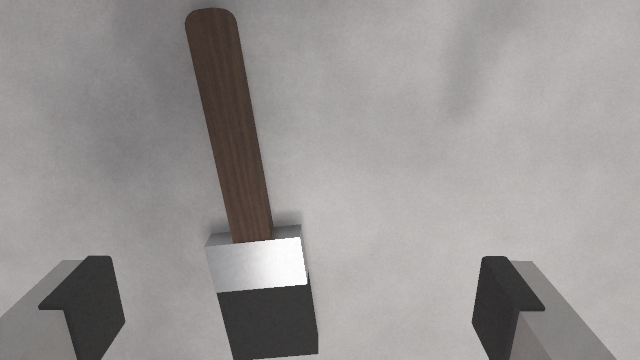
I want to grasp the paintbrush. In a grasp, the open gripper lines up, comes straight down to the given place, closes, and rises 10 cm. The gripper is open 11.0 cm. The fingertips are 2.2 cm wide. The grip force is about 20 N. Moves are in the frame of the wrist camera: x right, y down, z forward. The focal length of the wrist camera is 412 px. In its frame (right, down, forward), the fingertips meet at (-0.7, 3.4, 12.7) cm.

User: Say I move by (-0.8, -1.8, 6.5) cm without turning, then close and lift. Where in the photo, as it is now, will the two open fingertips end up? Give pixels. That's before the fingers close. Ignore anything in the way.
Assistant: (169, 214) and (405, 214)

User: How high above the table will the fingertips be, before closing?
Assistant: 0.8 cm

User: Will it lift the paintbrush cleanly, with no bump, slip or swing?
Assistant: Yes.

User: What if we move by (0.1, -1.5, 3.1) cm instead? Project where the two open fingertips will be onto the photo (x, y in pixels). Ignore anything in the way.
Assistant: (161, 230) and (448, 230)

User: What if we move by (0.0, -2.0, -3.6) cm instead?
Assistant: (42, 242) and (536, 242)

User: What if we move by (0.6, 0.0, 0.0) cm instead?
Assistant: (138, 290) and (494, 291)
